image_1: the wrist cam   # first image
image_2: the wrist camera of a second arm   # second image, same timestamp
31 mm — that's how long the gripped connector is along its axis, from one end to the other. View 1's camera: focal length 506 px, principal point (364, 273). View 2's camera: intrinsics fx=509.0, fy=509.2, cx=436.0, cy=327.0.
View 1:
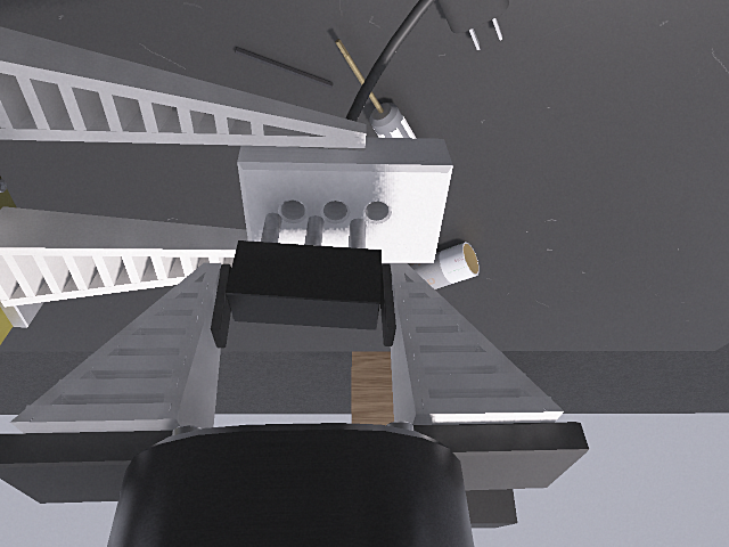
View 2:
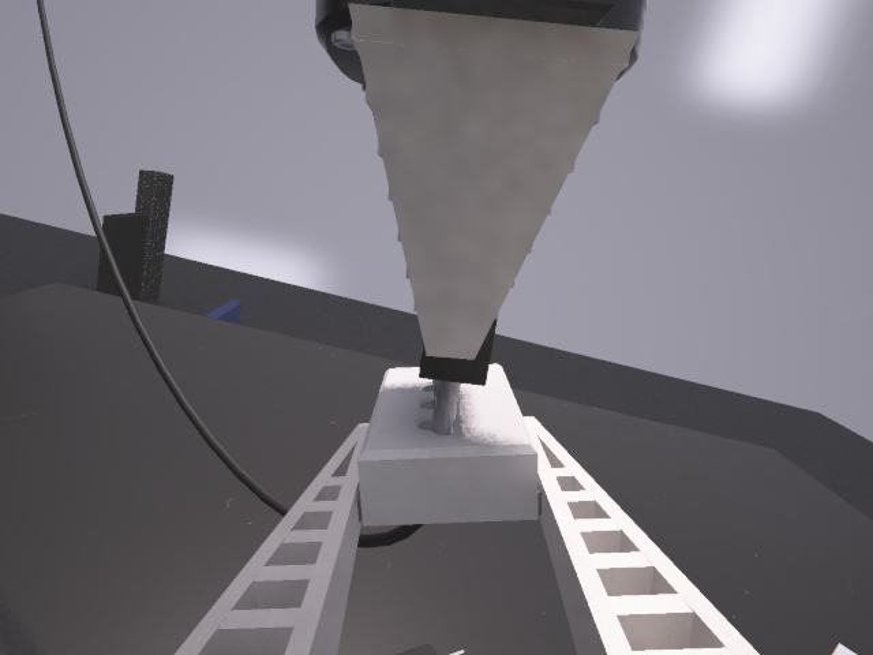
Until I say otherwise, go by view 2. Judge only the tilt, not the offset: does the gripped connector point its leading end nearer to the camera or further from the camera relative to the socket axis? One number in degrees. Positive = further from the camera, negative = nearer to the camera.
5.0
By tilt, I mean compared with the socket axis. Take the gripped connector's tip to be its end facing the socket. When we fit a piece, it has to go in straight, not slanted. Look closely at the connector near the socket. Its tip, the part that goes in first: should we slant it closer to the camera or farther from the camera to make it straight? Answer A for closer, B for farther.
A
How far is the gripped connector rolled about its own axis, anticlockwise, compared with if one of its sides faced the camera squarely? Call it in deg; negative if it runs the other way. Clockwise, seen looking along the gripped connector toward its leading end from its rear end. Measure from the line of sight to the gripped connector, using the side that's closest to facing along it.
4.1
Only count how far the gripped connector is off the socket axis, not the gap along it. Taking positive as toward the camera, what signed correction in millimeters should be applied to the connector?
-5 mm
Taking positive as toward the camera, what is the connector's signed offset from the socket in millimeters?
+5 mm
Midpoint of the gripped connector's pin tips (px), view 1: (316, 221)
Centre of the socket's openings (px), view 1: (335, 212)
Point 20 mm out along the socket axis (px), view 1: (336, 259)
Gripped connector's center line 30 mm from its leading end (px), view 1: (304, 310)
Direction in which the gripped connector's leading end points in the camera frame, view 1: [0.04, -0.80, 0.59]
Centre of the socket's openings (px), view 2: (433, 402)
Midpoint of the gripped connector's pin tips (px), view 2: (441, 404)
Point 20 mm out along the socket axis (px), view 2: (429, 323)
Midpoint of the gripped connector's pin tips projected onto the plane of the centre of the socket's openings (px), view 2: (442, 411)
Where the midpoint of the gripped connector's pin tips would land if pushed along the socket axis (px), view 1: (316, 217)
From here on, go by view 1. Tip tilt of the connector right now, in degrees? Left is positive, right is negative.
-4.7°
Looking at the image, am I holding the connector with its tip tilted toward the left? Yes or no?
No
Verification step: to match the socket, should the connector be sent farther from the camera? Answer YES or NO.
NO
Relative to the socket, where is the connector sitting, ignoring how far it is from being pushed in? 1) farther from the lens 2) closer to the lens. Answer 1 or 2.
1
